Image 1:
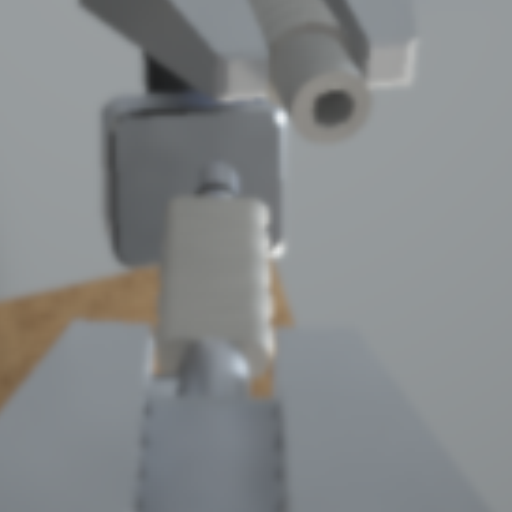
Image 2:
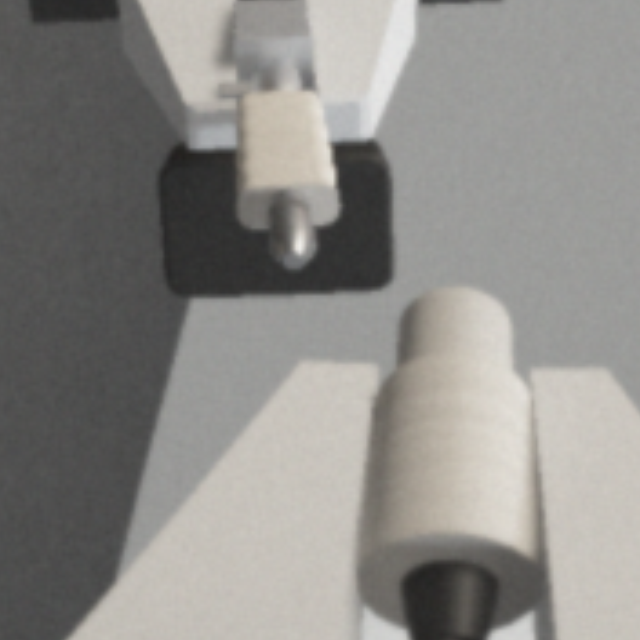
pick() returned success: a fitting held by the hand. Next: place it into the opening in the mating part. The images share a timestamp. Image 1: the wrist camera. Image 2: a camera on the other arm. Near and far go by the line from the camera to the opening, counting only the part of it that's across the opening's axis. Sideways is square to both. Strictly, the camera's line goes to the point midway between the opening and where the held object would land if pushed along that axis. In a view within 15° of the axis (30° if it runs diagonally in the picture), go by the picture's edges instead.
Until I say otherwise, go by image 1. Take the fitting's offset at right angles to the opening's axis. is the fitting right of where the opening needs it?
no
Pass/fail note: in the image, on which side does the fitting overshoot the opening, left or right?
Left
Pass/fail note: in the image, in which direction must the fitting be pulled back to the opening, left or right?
Right
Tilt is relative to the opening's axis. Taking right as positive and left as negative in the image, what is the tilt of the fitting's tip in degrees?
11°
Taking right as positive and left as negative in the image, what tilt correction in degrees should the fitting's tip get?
-11°
